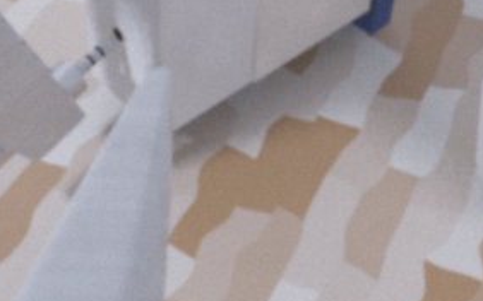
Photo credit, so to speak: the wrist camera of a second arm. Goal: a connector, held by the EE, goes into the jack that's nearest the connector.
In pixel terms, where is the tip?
[111, 41]
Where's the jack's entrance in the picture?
[118, 34]
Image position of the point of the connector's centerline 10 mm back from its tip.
[84, 65]
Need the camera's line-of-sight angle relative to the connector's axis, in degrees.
69
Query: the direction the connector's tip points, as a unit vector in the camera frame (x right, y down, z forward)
[0.68, -0.62, 0.40]
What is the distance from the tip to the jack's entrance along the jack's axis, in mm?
2.9
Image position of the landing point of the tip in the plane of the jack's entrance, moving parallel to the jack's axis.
[120, 36]
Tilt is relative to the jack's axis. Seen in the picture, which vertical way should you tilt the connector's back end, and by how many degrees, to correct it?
Up, 12°
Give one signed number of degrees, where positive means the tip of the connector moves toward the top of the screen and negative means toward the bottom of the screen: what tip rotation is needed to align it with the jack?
-12
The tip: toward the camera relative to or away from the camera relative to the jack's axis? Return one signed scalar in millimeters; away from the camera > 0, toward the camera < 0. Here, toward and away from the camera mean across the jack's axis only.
-0.7
